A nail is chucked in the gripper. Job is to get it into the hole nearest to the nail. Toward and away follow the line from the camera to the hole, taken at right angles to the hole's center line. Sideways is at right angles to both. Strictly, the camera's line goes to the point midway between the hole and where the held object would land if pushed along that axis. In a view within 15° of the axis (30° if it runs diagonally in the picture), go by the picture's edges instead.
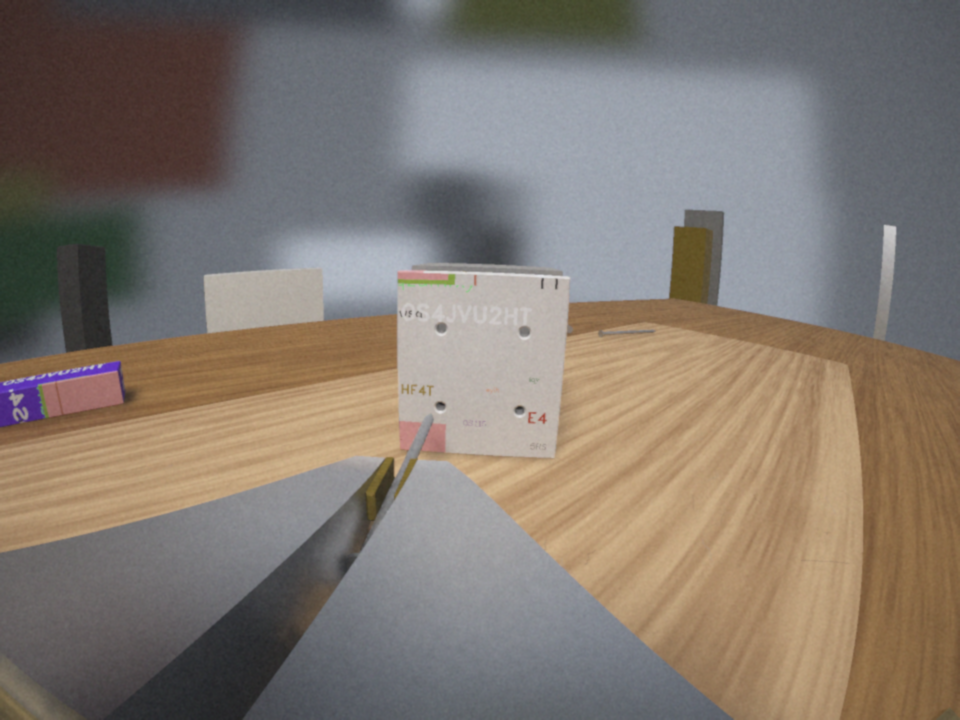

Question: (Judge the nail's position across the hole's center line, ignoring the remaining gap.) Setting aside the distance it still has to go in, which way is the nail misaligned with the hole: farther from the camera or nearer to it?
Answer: Farther

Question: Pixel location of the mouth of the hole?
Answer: [440, 407]

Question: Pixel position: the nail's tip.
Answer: [431, 413]

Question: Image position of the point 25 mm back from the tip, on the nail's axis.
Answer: [415, 448]

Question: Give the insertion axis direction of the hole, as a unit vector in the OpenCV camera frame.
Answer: [0.06, -0.25, 0.97]

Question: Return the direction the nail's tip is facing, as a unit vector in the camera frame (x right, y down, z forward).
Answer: [0.06, -0.25, 0.97]

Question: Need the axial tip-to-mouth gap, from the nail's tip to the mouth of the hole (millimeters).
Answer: 5.0

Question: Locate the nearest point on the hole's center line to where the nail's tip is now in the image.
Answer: [438, 412]

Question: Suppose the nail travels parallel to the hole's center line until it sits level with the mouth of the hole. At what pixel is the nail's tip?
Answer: [433, 408]
